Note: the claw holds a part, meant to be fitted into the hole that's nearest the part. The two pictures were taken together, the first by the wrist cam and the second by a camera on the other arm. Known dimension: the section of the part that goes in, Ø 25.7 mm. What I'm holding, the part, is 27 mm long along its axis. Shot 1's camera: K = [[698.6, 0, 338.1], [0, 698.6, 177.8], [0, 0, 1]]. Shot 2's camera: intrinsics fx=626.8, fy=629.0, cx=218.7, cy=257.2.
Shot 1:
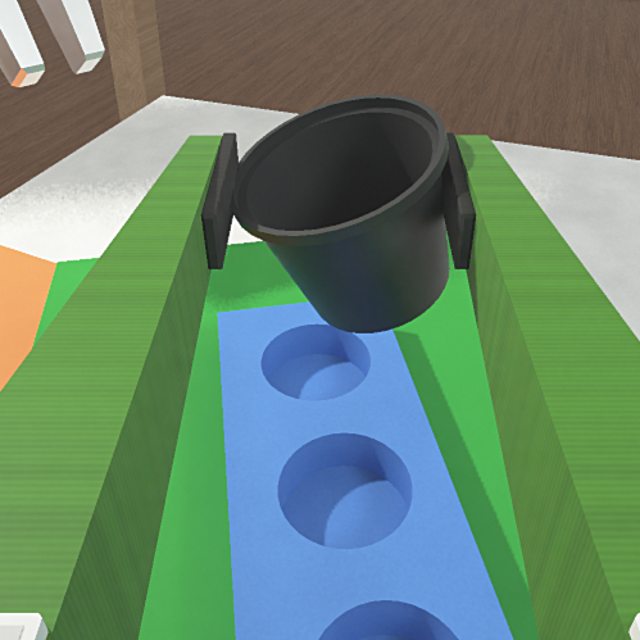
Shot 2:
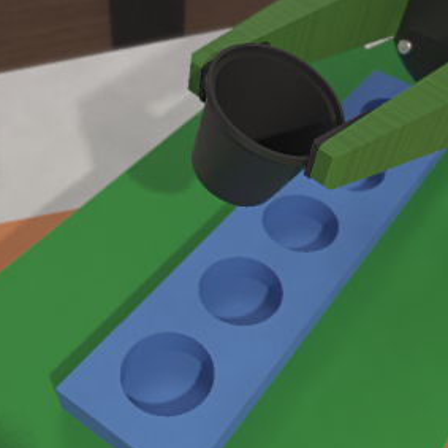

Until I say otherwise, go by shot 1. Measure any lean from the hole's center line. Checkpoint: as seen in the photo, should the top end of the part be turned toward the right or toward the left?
right
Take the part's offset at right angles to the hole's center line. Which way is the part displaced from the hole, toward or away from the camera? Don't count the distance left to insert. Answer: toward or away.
away
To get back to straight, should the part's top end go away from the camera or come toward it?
Away
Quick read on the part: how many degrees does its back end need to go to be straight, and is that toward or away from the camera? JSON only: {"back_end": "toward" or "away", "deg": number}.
{"back_end": "away", "deg": 8.6}
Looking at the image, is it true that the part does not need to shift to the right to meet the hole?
Yes
